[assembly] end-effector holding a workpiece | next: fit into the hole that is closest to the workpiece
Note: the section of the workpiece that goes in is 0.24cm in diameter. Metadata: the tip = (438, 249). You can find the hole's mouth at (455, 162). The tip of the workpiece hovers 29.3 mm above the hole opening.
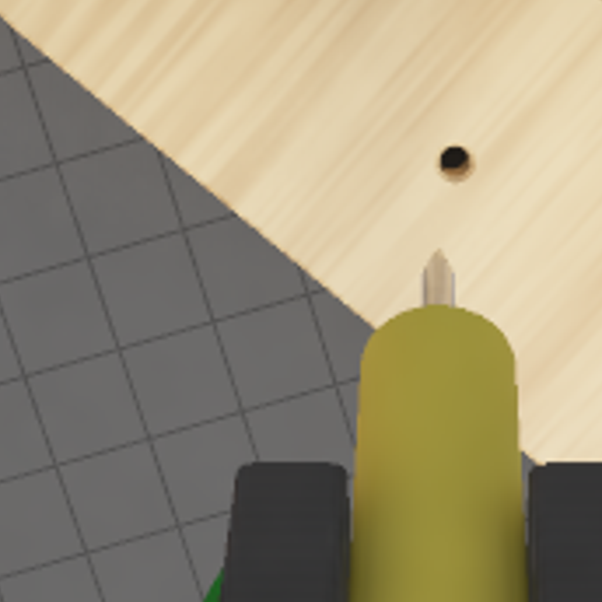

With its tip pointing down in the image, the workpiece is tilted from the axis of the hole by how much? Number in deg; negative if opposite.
-19

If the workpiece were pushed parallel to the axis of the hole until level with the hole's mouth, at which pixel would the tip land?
(417, 175)

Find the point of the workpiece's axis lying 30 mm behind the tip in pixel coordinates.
(438, 500)

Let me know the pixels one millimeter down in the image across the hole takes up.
11.1

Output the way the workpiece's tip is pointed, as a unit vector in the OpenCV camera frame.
[0.00, -0.54, 0.84]

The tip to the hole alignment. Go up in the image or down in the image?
Up

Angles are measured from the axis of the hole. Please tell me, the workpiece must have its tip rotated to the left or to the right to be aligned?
To the left.

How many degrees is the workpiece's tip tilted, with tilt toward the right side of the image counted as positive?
3°
